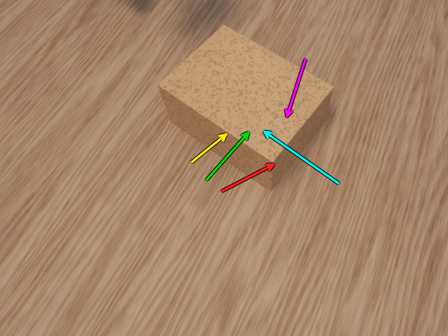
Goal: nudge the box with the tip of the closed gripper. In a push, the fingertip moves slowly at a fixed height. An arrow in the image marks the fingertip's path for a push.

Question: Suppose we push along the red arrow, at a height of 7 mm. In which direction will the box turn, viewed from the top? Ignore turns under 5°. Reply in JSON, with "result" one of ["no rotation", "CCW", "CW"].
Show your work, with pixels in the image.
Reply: The push goes from [222, 190] to [273, 164].
In the image, it goes mostly right.
The center of mass is at [246, 105]. Projected to the push's height, it's at [247, 119].
The push's line passes below the center of mass.
Pushing right, below the center of mass, turns it counterclockwise.
Answer: {"result": "CCW"}
